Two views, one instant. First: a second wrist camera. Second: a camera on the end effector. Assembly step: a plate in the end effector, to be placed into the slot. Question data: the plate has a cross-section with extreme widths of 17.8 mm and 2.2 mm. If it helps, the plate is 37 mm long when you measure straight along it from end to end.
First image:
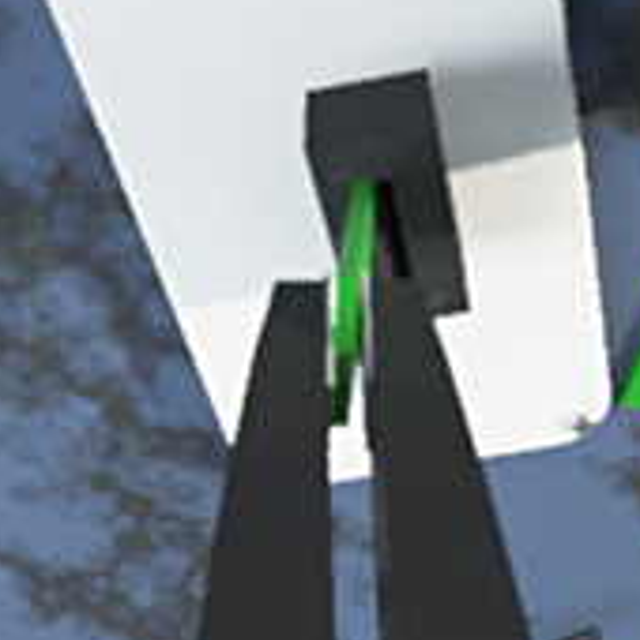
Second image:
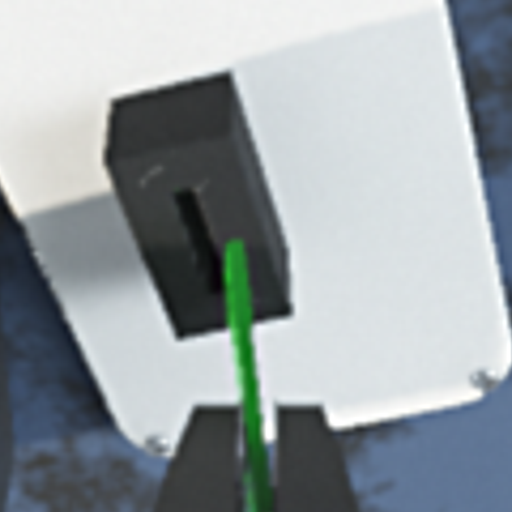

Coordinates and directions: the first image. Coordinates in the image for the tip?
[362, 242]

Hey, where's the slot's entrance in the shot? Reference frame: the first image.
[392, 237]

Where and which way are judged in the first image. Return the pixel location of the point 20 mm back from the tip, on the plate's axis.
[352, 294]

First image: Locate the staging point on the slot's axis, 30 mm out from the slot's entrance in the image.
[401, 387]

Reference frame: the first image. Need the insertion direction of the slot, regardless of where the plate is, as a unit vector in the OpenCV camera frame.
[-0.06, -0.60, 0.80]

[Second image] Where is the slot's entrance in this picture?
[202, 245]

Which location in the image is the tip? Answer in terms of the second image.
[234, 276]

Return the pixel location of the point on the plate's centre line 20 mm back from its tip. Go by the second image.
[250, 410]

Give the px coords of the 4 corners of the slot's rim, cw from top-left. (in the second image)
[171, 194], [193, 189], [231, 292], [210, 297]

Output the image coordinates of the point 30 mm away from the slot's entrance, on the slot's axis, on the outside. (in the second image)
[199, 404]

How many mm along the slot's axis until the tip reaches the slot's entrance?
4 mm

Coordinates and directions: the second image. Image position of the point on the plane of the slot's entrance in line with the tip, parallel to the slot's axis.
[234, 256]

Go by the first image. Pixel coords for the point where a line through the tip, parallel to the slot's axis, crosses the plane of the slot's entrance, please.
[361, 224]

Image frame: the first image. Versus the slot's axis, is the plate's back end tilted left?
yes

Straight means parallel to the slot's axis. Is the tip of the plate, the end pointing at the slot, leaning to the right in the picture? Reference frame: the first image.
Yes

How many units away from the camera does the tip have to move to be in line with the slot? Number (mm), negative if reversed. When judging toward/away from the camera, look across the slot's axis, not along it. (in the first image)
2

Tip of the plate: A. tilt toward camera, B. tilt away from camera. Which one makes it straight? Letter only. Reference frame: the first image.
A

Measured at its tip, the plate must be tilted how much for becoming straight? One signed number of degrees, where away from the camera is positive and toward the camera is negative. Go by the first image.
-19°

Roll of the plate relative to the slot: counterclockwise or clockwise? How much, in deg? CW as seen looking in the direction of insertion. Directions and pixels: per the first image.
14° clockwise

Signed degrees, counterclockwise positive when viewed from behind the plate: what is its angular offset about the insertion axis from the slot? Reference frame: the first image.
-14

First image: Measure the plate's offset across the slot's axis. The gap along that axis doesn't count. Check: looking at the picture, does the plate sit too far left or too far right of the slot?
Too far left

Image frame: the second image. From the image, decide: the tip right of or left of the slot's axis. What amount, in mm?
4 mm right

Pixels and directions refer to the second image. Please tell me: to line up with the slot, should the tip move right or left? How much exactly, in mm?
4 mm left
